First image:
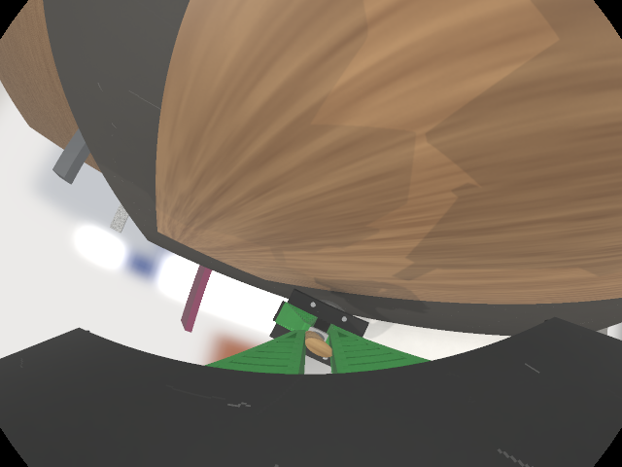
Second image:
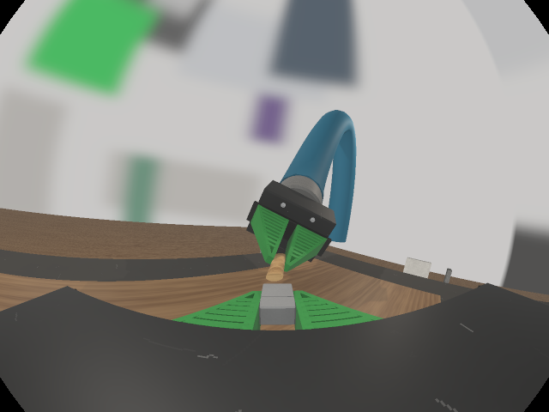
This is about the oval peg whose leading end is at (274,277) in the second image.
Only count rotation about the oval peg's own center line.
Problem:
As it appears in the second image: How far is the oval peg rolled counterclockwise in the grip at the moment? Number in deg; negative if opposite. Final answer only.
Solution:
32
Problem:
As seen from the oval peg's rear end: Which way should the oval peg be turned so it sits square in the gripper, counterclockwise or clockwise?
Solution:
counterclockwise
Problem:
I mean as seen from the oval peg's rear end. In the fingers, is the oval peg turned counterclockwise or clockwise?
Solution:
clockwise
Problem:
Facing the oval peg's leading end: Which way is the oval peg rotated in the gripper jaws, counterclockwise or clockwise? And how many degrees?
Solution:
32° counterclockwise
